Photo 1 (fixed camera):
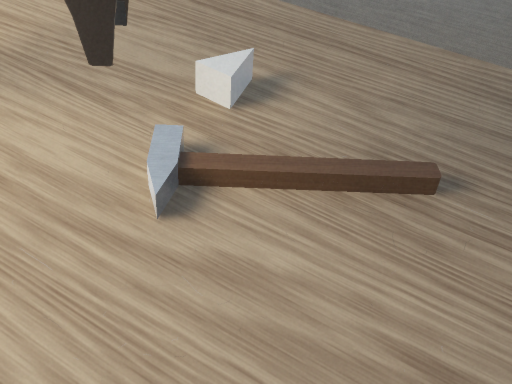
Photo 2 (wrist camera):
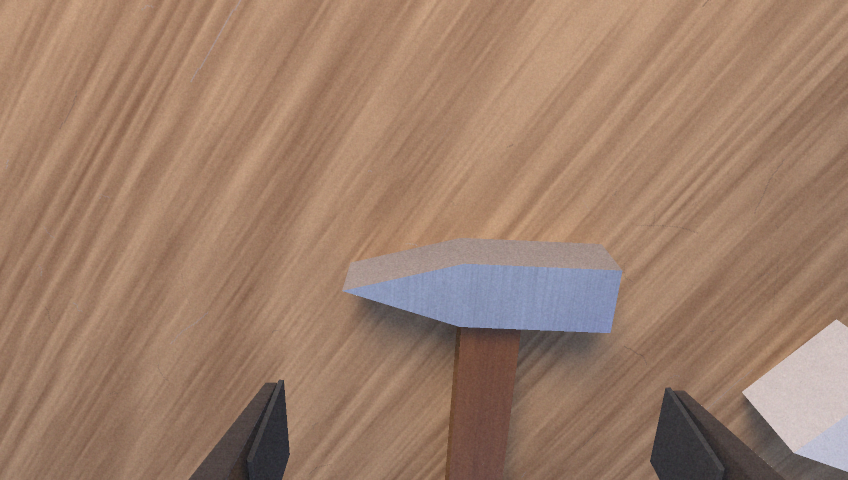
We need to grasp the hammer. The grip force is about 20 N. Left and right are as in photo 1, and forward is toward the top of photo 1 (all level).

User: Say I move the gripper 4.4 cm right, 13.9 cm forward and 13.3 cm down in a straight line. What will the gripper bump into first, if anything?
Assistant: The triangular block
